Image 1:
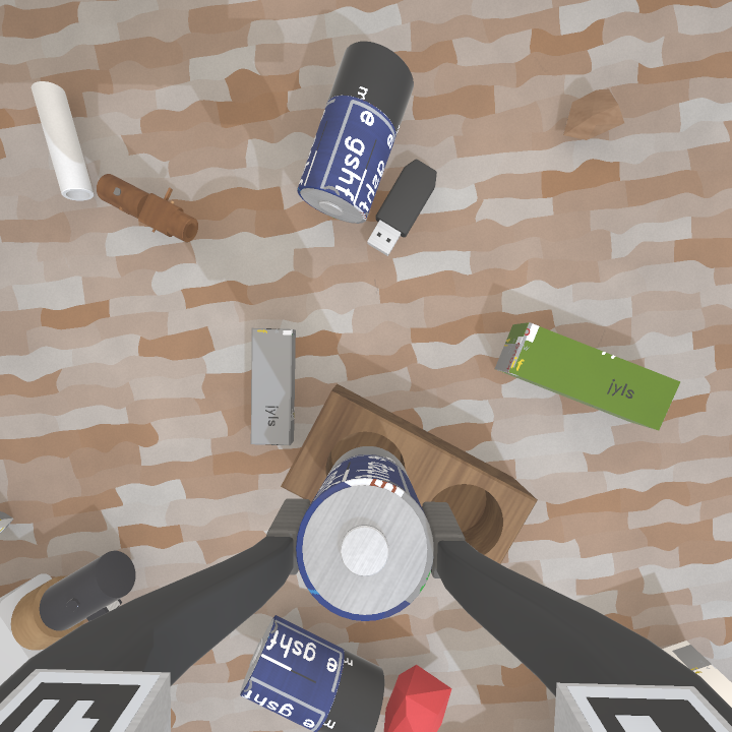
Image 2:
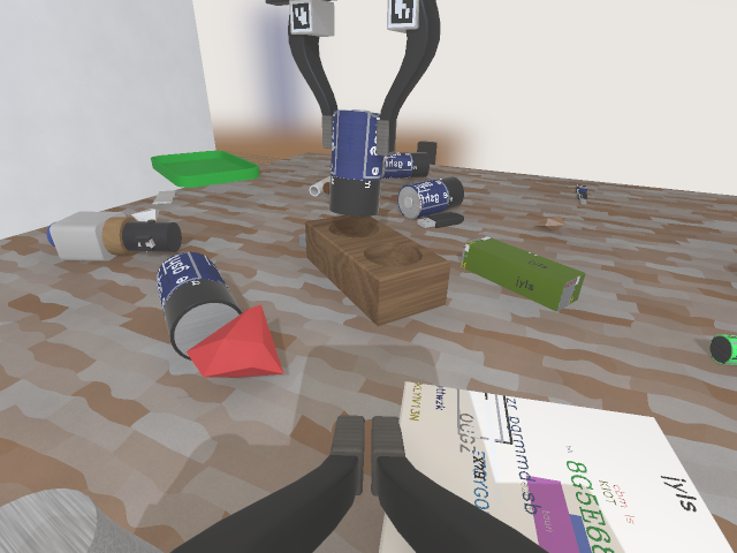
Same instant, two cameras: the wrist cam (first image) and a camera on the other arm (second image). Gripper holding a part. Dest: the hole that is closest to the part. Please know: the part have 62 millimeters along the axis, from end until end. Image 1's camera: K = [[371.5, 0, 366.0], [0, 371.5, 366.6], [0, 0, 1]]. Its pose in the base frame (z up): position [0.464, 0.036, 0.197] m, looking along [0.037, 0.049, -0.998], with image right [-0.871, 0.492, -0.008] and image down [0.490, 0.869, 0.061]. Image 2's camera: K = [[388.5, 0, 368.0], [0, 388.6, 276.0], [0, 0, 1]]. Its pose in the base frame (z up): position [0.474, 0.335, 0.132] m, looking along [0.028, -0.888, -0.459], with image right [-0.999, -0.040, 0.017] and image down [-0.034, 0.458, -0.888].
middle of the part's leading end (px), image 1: [368, 487]
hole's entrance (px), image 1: [365, 470]
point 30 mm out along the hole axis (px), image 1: [364, 499]
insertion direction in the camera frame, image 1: [0.01, -0.06, 1.00]
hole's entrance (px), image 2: [354, 228]
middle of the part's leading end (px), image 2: [353, 211]
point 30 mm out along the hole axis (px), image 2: [354, 184]
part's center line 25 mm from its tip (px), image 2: [356, 172]
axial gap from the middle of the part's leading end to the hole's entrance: 13 mm
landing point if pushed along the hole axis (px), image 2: [353, 229]
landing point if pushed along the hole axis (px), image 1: [368, 476]

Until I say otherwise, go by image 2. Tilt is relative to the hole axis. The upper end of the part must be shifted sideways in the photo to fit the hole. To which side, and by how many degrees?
Left, 4.1°

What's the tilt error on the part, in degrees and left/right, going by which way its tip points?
4.1° left

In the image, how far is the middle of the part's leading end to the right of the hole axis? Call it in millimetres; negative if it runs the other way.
0

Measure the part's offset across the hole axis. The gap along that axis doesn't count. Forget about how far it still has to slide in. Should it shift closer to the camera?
No

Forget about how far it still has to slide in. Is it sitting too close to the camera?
Yes

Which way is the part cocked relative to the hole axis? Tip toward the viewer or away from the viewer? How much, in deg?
7.2 degrees toward

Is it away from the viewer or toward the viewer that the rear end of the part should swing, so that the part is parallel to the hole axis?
toward
